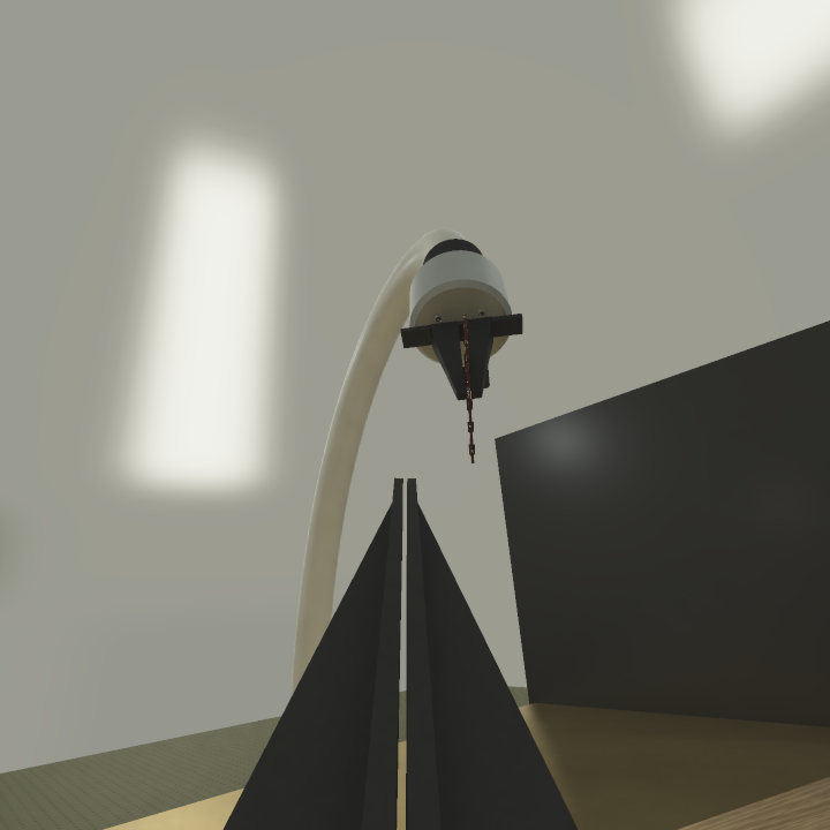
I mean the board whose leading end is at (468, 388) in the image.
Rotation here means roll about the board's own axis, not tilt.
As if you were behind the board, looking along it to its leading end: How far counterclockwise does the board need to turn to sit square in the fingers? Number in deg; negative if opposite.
-3
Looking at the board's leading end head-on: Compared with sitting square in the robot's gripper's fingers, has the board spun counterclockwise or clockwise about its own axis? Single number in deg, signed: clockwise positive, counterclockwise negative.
+3
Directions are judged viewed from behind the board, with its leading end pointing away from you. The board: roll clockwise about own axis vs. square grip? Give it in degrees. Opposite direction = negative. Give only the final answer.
-3
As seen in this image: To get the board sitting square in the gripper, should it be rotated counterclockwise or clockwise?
Counterclockwise
